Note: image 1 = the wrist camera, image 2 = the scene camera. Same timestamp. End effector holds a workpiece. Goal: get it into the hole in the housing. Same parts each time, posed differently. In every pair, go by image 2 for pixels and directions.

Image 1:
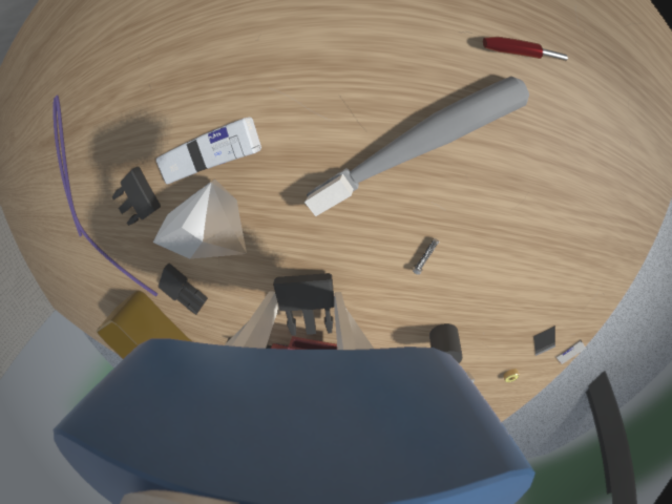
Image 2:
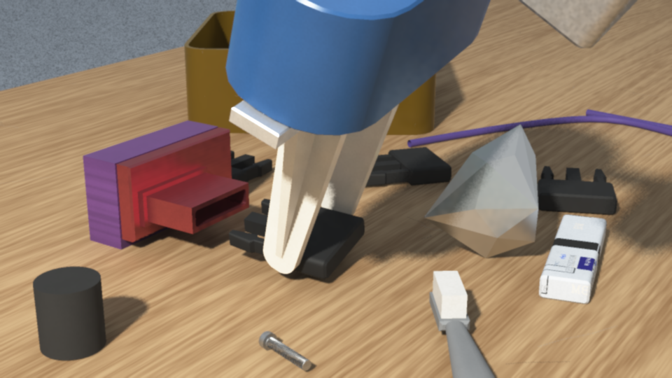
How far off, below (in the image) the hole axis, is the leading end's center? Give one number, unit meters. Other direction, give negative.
0.003
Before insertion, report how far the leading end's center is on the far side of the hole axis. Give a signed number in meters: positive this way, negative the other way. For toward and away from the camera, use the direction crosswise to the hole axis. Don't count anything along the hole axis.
0.005

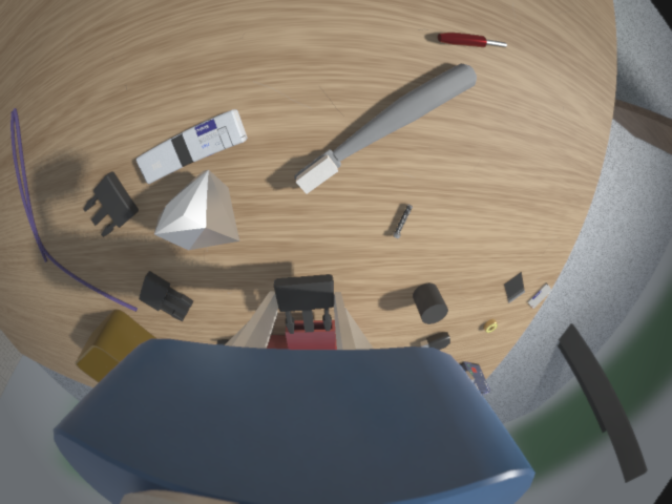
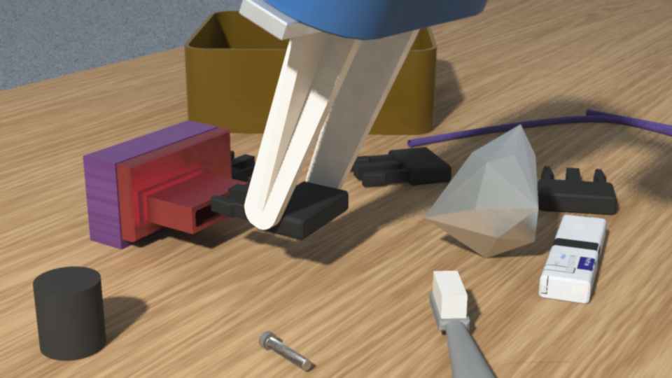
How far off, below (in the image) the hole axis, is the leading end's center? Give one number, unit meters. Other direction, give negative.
-0.007
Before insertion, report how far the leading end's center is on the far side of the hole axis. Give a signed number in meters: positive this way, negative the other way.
-0.003
